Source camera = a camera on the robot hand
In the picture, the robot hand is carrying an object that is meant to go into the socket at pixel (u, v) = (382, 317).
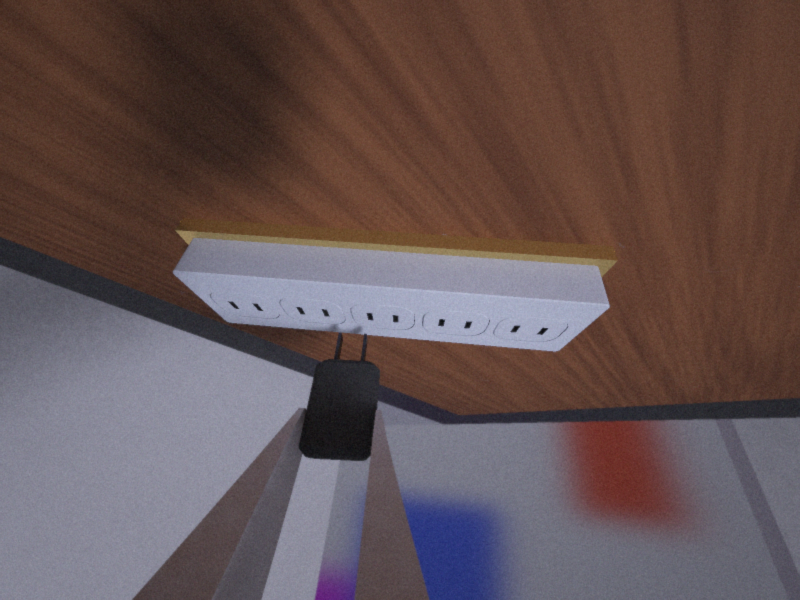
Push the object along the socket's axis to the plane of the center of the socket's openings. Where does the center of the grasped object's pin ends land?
(355, 323)
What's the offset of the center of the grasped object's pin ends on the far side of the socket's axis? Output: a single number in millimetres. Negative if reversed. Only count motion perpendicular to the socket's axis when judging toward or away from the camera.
12.0
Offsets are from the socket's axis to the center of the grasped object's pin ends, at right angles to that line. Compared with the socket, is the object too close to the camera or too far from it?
Too far
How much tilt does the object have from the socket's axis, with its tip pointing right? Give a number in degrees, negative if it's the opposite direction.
-3
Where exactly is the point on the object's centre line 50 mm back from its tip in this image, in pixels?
(337, 441)
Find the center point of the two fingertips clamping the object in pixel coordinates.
(341, 419)
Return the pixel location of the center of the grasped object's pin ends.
(353, 335)
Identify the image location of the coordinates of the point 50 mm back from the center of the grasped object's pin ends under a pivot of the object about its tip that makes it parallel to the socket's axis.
(332, 442)
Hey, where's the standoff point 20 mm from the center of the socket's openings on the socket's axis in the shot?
(377, 356)
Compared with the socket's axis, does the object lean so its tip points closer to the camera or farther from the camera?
farther
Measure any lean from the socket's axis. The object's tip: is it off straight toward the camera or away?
Away, by 6°.
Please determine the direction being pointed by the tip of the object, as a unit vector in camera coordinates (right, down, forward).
[0.04, -0.80, 0.59]
